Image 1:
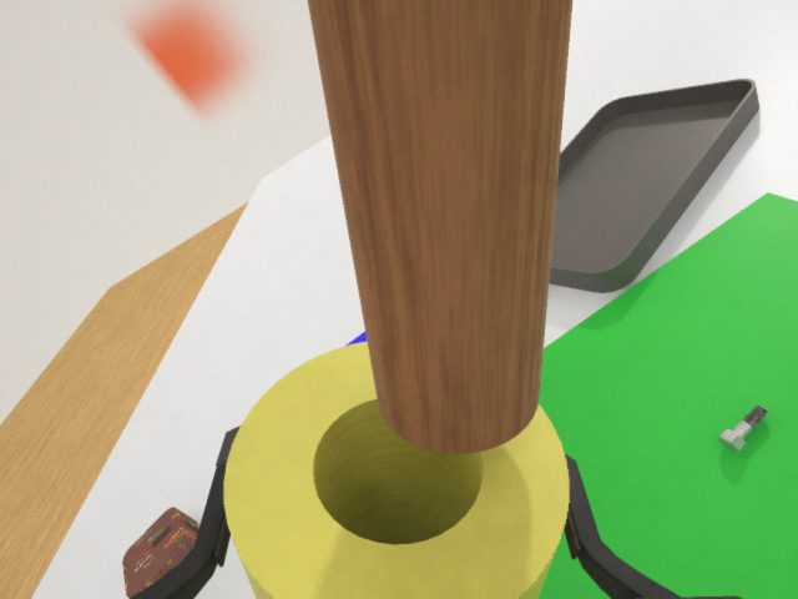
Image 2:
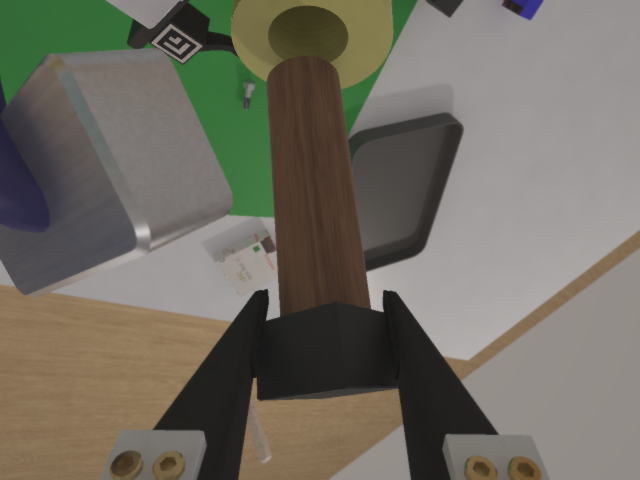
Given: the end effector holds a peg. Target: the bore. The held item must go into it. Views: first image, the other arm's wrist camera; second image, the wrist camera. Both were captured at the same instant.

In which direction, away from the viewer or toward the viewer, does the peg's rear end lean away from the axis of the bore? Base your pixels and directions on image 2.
Toward
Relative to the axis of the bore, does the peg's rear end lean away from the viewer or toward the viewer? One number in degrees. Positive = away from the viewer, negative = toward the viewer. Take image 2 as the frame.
-2
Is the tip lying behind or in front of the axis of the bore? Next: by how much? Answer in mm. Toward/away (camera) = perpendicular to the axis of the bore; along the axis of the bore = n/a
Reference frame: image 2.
14.4 mm behind
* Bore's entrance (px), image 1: (397, 460)
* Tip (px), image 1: (456, 387)
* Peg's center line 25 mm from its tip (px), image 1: (451, 278)
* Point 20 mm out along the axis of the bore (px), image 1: (397, 388)
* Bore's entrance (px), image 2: (308, 38)
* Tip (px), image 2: (303, 83)
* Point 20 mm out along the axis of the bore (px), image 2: (307, 79)
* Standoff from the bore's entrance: 9.9 mm
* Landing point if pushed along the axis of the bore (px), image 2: (303, 64)
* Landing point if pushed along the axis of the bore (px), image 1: (453, 421)
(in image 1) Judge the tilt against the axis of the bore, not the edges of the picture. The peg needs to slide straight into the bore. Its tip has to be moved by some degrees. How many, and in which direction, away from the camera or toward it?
2 degrees, away from the camera.
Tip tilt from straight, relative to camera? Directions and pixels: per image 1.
2° toward the camera.
